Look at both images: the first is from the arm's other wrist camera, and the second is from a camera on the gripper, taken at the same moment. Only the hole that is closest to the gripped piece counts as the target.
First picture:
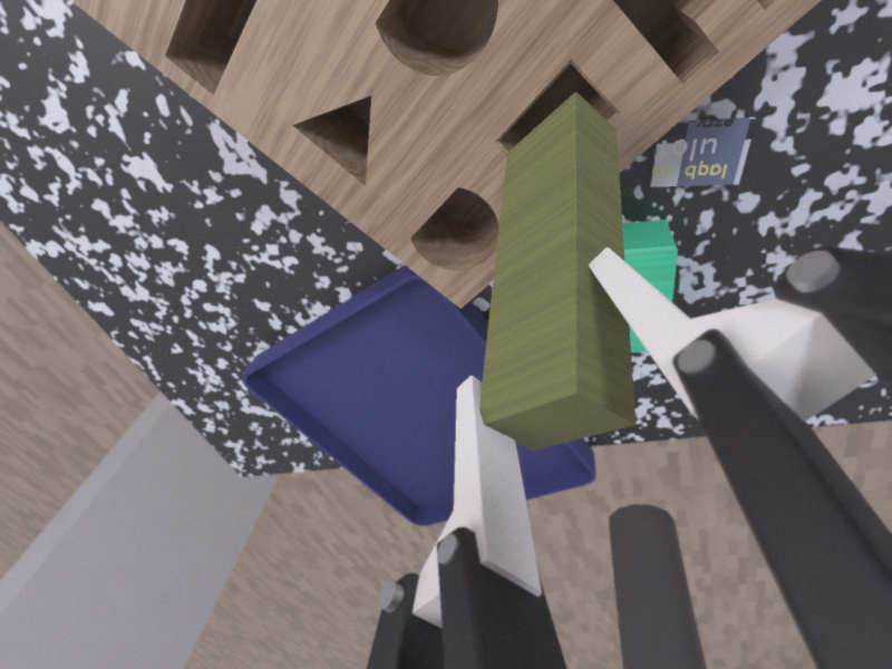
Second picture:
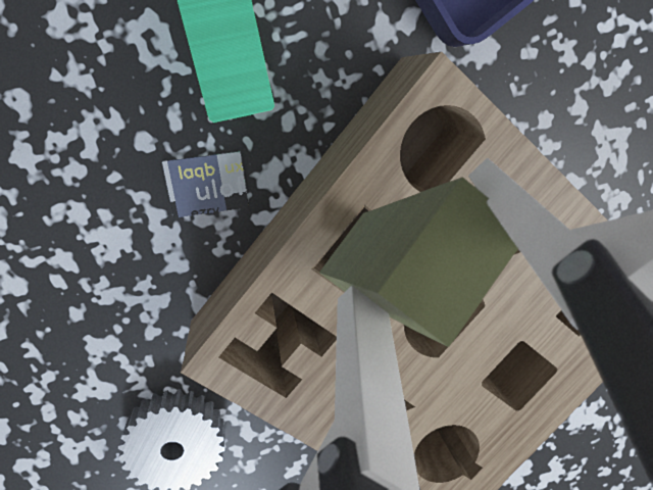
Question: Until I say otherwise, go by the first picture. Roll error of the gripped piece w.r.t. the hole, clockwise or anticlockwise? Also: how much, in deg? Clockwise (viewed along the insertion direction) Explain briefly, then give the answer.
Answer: Across its tip, its midline runs from (526, 168) to (596, 110)
Matched to the hole, that would run from (526, 168) to (596, 110)
So it's rolled about 0°
So: 0 deg

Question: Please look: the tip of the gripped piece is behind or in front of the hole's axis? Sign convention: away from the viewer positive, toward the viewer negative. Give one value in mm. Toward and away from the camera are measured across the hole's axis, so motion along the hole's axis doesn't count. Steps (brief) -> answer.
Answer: The first picture: tip at (559, 141), hole at (555, 128)
The second picture: tip at (359, 256), hole at (358, 253)
Let g be the gap along the axis, d the offset away from the first picture's camera, and s the offset to the right in the first picture
s ≈ 1.2 mm
In the first picture it looks 3.7 mm out along the axis: 0.29 g + 0.96 d - 0.01 s = 3.7
In the second picture it looks 1.3 mm out along the axis: 0.39 g - 0.83 d - 0.39 s = 1.3
Solving: g = 7.8 mm, d = 1.5 mm
So: 1.5

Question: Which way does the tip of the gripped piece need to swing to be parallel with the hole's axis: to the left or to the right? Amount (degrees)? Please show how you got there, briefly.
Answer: Tip at (559, 141)
50 mm back along its center line: (555, 276)
If it were straight, that would be at (561, 219)
The difference has a component of 5.9 px to the left
At about 4.55 px/mm, that's 5.9 / 4.55 = 1.3 mm
Its tail end leans asin(1.3 / 50) = 1° that way, so its tip points to the right
So: 1 deg left

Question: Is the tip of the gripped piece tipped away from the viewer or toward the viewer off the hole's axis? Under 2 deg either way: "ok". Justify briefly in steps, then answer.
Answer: Tip at (559, 141)
50 mm back along its center line: (555, 276)
If it were straight, that would be at (561, 219)
The difference has a component of 62.7 px away from the viewer
At about 3.91 px/mm, that's 62.7 / 3.91 = 16.0 mm
Its tail end leans asin(16.0 / 50) = 19° that way, so its tip points toward the viewer
So: Toward
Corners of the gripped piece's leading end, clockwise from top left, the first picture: (507, 153), (576, 91), (616, 129), (545, 183)
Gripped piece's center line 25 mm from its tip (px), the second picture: (375, 257)
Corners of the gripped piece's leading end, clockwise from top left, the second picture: (363, 213), (399, 241), (355, 300), (319, 272)
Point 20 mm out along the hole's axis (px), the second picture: (371, 272)
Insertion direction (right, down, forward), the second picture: [-0.17, -0.31, 0.94]
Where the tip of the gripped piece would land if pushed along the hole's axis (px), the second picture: (354, 250)
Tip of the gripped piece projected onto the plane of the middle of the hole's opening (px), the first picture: (559, 133)
